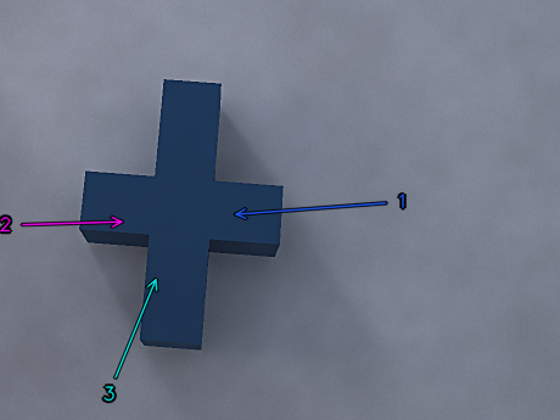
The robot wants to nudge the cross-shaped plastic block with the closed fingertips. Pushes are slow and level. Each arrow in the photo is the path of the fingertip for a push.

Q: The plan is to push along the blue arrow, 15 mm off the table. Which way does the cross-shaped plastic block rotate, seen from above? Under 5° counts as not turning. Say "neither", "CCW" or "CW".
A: neither
